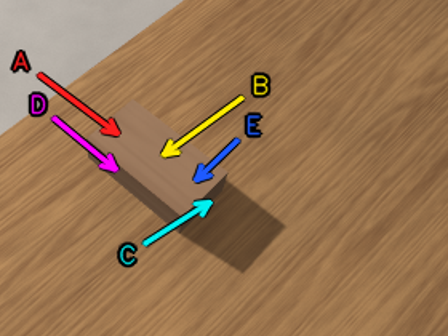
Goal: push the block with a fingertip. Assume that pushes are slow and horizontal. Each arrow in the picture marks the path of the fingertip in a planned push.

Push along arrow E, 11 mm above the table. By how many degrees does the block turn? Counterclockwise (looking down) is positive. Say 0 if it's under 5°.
-23
